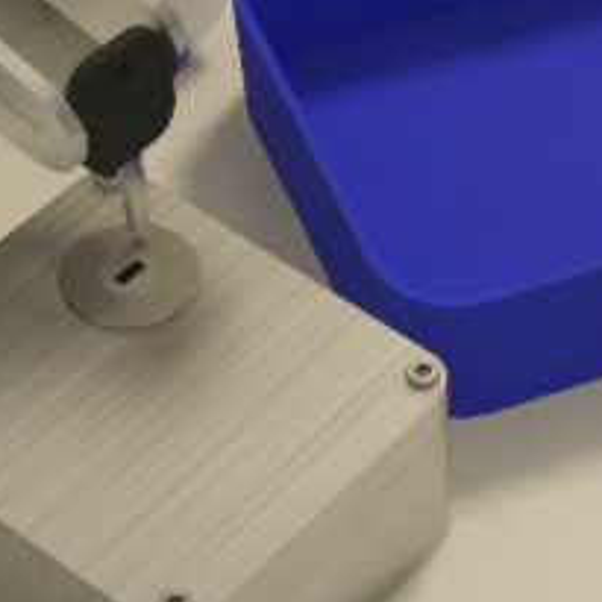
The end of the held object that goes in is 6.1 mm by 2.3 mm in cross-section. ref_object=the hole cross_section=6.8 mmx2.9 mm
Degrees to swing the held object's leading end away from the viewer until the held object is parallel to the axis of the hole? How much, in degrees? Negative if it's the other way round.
4
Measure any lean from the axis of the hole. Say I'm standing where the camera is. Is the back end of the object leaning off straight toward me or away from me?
Away
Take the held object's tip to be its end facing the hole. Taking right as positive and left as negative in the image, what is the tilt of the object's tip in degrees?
-2°
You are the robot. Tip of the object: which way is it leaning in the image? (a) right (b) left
b
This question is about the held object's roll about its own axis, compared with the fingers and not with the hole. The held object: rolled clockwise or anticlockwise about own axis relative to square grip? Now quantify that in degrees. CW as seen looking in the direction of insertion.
Can't tell exactly from this view: somewhere between 16° clockwise and 15° anticlockwise. A closer look or another angle would help.
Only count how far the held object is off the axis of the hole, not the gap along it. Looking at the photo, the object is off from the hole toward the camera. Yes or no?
No
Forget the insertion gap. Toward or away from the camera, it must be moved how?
Toward the camera
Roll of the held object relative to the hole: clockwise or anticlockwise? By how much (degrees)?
Unclear from this view: somewhere between 18° clockwise and 13° anticlockwise. A closer look or another angle would help.
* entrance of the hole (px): (130, 272)
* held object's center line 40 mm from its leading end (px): (117, 71)
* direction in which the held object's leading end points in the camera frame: [-0.06, 0.60, 0.80]
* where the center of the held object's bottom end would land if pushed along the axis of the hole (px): (144, 236)
